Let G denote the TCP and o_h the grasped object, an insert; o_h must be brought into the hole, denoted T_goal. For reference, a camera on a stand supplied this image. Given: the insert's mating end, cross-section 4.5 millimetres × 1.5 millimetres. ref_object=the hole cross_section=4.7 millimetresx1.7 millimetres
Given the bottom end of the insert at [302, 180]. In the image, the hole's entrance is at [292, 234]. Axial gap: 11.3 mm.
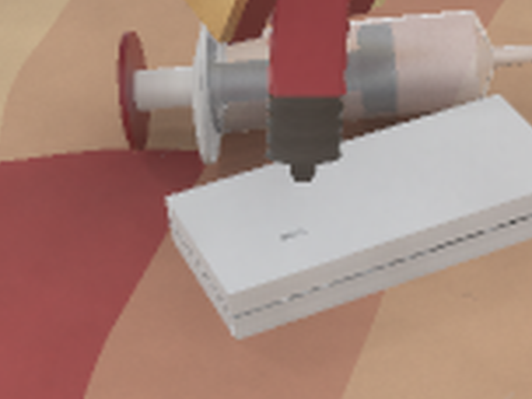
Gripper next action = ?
Tilt the insert's top 9.4° left and 4.3° closer to the camera, pivoting on its leading end. Turn it 17.4° counterclockwise, as seen from its top. Move the insert 3.1 mm left and 1.0 mm farther from the camera. Then slide it straight in.

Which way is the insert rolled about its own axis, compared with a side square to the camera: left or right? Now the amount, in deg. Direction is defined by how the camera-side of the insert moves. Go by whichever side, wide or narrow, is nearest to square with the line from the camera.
Unclear from this view: somewhere between 4.0° left and 57.0° right. A closer look or another angle would help.

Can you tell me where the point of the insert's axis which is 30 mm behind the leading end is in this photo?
[309, 24]

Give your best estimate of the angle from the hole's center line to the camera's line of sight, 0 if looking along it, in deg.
57.5°

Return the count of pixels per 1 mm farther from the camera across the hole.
3.0

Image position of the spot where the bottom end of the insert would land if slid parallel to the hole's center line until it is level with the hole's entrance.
[310, 234]

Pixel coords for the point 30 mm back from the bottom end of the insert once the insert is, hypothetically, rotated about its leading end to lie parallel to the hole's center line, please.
[281, 32]
